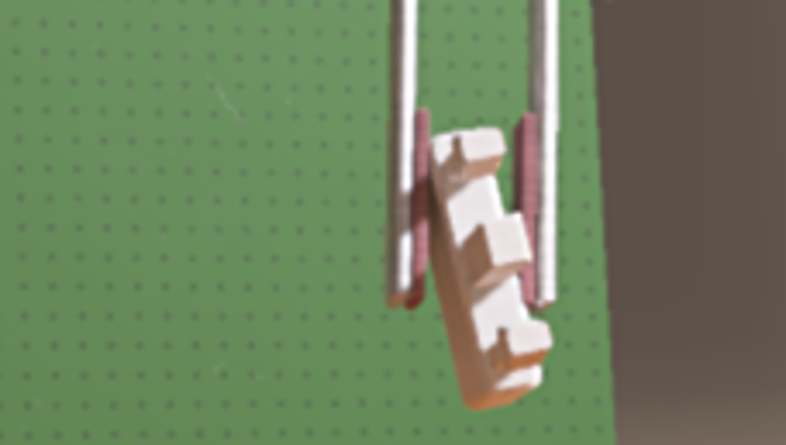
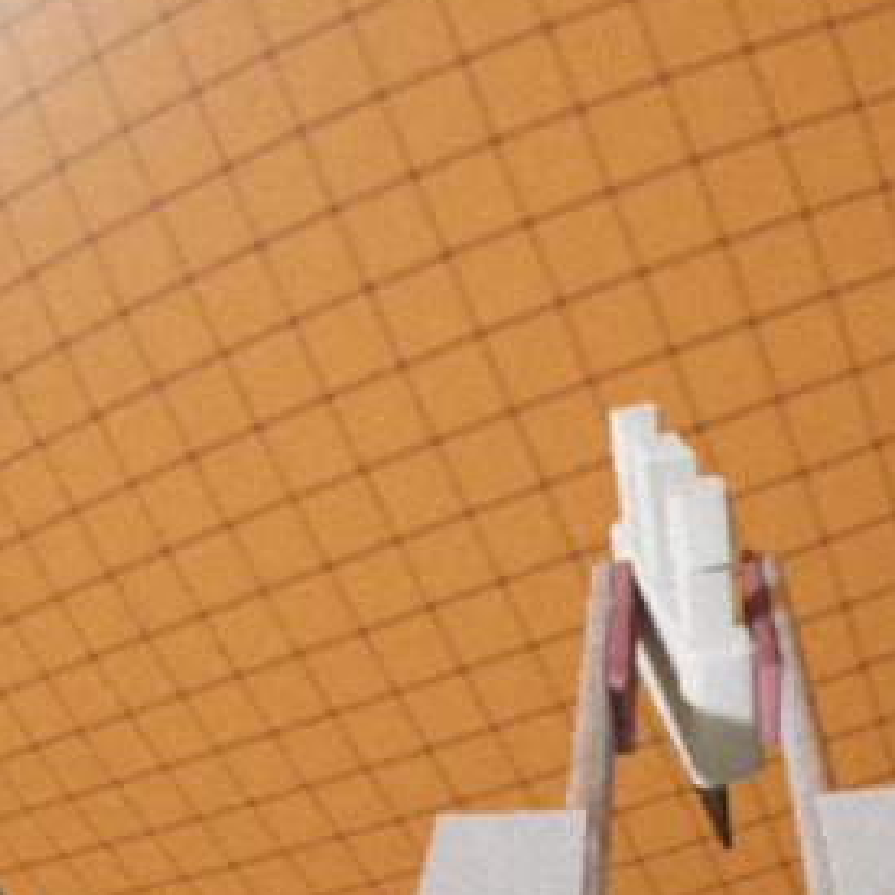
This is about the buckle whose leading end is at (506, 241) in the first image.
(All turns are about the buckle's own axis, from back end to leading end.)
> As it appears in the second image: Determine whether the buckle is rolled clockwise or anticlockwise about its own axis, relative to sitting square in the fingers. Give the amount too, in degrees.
Anticlockwise, 14°
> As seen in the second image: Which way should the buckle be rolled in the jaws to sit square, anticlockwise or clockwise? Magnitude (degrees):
Clockwise, 14°
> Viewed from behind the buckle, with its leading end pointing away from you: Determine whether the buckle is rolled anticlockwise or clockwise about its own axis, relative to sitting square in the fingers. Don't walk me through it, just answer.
Clockwise
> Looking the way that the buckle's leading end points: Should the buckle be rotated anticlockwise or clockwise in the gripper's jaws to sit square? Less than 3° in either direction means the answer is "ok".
Anticlockwise
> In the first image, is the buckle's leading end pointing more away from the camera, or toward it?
Toward
